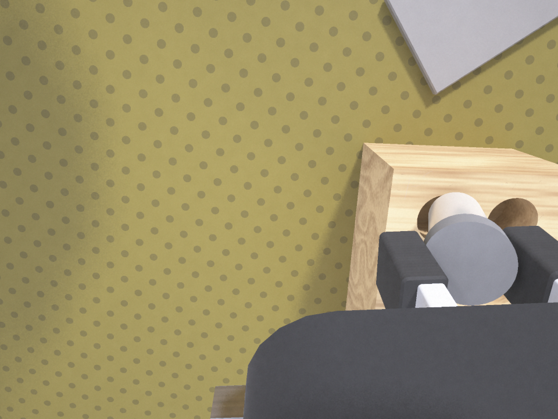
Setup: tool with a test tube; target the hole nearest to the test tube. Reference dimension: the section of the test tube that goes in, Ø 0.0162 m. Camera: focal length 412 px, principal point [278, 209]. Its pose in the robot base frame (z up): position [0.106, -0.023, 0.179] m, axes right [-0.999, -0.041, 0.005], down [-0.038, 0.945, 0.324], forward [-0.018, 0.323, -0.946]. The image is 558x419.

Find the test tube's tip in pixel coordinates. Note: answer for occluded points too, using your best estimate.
[454, 216]
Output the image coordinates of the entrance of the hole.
[442, 219]
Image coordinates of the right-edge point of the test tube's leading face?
[479, 218]
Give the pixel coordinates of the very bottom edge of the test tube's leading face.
[451, 237]
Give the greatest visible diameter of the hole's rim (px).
53
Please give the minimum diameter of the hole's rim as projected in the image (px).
46
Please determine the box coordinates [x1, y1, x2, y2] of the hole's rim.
[416, 195, 468, 243]
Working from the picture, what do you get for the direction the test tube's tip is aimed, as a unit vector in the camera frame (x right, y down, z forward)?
[0.33, -0.21, 0.92]
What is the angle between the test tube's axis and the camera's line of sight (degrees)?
14
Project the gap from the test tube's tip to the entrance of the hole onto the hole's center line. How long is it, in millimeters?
4.2 mm
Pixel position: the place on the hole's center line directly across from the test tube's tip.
[447, 224]
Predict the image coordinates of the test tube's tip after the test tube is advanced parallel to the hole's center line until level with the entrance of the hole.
[449, 211]
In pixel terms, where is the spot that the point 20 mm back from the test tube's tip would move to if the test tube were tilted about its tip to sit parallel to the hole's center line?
[484, 240]
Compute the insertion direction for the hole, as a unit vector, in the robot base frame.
[0.00, 0.00, -1.00]
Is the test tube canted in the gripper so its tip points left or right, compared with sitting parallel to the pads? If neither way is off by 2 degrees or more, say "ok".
right
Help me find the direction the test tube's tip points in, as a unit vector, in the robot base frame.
[-0.34, 0.08, -0.94]
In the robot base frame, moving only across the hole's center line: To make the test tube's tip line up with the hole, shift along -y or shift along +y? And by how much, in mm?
2.8 mm +y
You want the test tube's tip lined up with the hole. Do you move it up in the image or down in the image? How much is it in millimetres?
2.8 mm down
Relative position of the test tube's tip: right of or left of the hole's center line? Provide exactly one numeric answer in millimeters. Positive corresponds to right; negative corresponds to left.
2.0
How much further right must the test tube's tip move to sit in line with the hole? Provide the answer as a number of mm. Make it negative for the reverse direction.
-2.0
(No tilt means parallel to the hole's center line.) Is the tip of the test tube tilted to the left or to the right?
The tip is tilted to the right.
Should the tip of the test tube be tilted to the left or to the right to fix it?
The tip should be tilted to the left.
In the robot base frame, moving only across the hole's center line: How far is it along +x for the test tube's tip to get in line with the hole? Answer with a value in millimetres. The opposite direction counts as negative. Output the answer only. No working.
1.9
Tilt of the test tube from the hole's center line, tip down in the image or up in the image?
down
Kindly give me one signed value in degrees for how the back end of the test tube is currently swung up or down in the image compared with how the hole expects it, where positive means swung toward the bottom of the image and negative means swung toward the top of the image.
-5°
